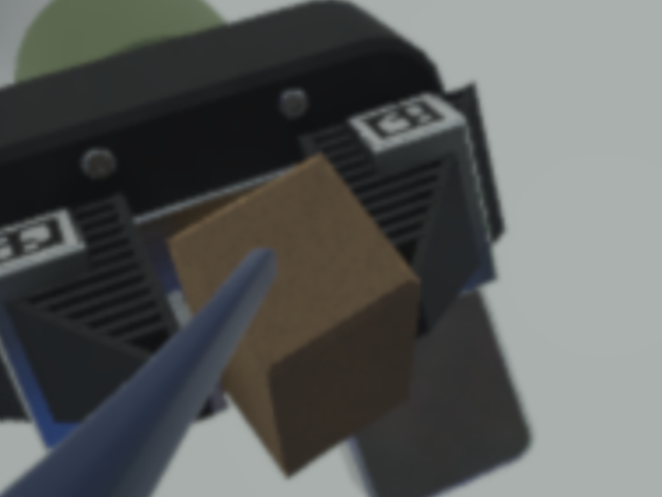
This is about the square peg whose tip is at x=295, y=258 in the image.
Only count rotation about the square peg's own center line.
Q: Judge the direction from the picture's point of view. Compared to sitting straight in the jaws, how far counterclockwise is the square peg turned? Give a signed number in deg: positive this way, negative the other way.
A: 12

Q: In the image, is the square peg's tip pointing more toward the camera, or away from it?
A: Toward

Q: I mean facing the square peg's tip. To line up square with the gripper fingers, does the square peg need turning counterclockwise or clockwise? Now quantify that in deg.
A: Clockwise, 12°

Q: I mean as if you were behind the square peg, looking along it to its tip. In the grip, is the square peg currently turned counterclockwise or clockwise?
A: Clockwise
